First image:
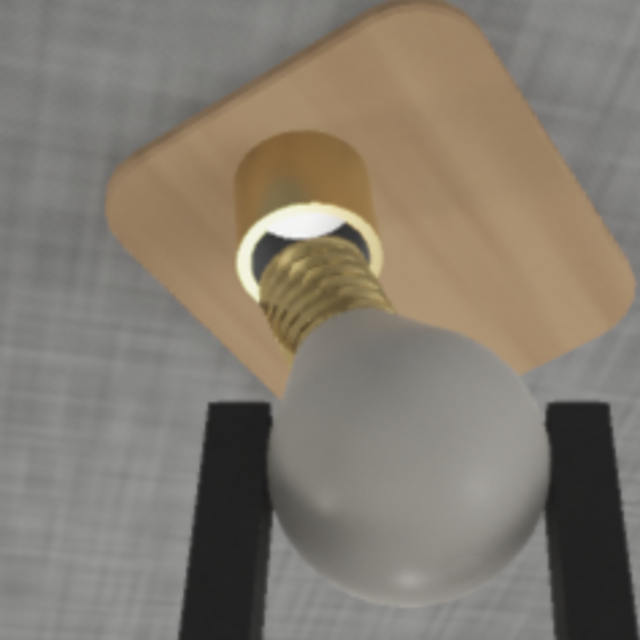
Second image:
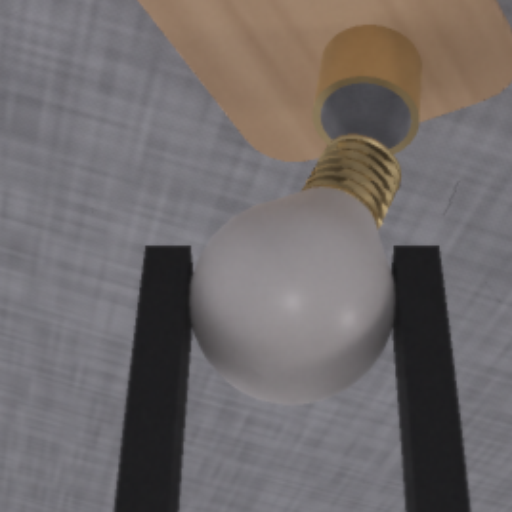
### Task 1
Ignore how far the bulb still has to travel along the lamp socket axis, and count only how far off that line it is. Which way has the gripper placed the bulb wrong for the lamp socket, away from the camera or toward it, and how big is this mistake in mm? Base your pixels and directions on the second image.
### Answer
Away from the camera, 3.7 mm.
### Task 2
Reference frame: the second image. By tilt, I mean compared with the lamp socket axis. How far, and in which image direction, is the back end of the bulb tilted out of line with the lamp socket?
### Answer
15° to the left
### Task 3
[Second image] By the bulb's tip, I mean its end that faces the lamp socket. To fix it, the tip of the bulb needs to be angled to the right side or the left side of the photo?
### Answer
It needs to be angled to the left side.
